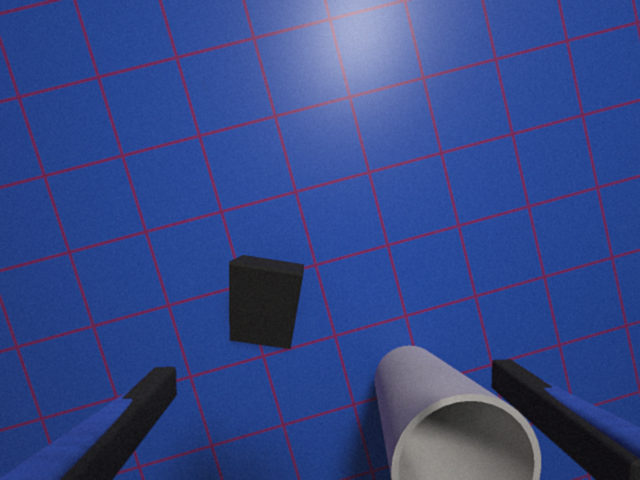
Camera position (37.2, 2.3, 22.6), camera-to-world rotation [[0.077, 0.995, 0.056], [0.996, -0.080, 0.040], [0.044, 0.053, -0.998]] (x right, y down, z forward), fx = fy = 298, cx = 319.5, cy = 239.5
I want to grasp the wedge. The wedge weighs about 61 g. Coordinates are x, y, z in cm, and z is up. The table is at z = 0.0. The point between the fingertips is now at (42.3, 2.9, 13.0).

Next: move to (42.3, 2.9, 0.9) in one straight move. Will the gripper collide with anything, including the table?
Yes

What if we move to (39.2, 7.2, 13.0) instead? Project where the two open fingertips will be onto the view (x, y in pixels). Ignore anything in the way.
(300, 275) and (608, 272)

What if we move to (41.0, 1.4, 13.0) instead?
(125, 345) and (445, 339)
